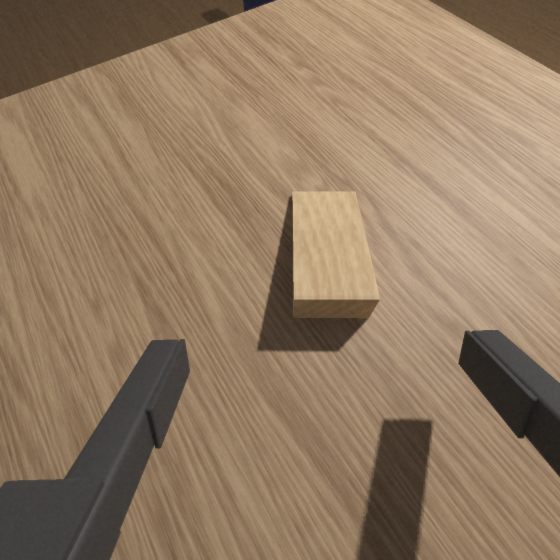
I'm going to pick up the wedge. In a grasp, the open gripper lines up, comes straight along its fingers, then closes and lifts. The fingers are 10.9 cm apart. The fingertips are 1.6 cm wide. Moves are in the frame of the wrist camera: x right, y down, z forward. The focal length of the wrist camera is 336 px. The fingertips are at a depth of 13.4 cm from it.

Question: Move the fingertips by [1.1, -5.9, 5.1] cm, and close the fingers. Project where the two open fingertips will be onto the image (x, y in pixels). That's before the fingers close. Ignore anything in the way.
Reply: [233, 227] and [430, 221]

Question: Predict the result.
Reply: It's held firmly, and lifts cleanly.

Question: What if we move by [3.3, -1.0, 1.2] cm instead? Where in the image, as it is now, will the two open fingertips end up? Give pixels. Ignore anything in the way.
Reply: [270, 325] and [521, 318]

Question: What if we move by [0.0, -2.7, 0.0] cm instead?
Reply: [187, 287] and [461, 278]
